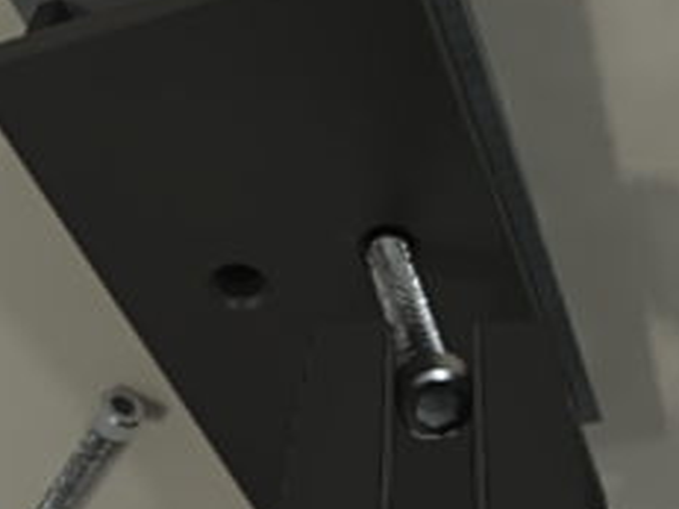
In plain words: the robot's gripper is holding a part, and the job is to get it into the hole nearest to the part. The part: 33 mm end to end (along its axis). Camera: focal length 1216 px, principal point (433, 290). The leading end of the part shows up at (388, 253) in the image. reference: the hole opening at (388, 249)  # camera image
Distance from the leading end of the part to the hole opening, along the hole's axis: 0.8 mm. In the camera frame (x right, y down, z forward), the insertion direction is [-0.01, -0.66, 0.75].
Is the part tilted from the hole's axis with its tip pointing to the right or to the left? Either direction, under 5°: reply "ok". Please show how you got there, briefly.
Tip at (388, 253)
30 mm back along its center line: (433, 393)
If it were straight, that would be at (381, 446)
The difference has a component of 48.9 px to the right
At about 10.19 px/mm, that's 48.9 / 10.19 = 4.8 mm
Its tail end leans asin(4.8 / 30) = 9° that way, so its tip points to the left
Answer: Left
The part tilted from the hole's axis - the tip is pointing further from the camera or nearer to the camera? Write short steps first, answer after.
If it were straight, the part would be seen about 40° from end-on
It's seen about 28° from end-on
Its tail end leans 40 - 28 = 12° nearer to the camera, so its tip points further from the camera
Answer: Further
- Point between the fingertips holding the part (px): (433, 372)
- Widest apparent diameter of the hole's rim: 49 px
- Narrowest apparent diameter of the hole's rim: 37 px
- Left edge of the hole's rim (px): (364, 248)
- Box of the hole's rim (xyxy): [364, 230, 412, 267]
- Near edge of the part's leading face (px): (388, 235)
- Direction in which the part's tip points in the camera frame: [-0.18, -0.48, 0.86]
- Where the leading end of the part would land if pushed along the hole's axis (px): (388, 249)
